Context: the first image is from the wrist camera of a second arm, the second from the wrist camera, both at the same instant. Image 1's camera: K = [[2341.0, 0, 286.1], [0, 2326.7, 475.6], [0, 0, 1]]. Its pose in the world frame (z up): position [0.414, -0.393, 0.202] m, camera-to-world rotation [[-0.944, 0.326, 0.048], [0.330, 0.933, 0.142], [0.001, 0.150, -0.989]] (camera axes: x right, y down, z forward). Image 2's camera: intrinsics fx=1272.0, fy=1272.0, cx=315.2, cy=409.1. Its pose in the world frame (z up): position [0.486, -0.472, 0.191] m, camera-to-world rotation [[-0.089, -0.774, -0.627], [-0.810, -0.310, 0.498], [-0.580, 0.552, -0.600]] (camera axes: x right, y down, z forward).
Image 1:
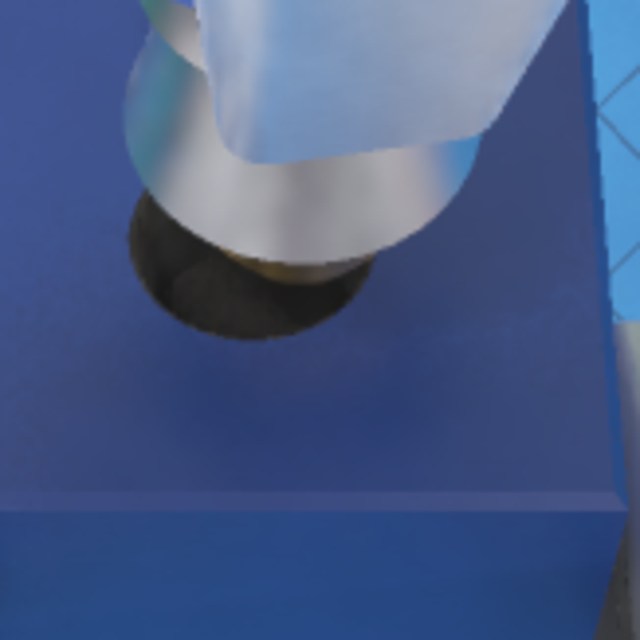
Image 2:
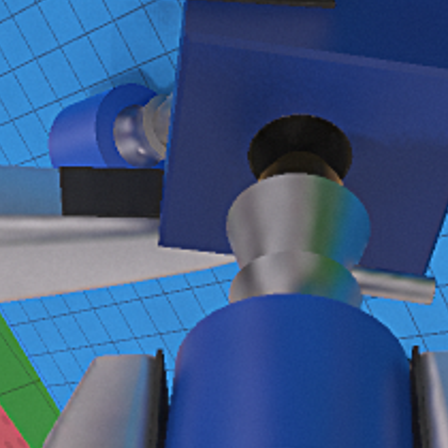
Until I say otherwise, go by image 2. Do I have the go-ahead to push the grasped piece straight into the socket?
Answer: Not yet. Tilt the grasped piece's back end 2° right, pivoting on its tip. Shift the grasped piece 2 mm to the near side. Then guide it straight in.
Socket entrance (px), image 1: (252, 236)
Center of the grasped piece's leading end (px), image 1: (300, 225)
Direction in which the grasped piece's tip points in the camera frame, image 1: [-0.01, 0.45, 0.90]
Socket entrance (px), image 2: (300, 156)
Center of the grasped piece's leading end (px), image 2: (300, 174)
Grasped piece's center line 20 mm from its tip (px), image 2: (295, 297)
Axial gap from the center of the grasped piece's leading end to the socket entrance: 0 mm
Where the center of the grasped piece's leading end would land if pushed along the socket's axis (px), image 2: (300, 172)
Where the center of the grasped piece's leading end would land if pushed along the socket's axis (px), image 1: (300, 228)
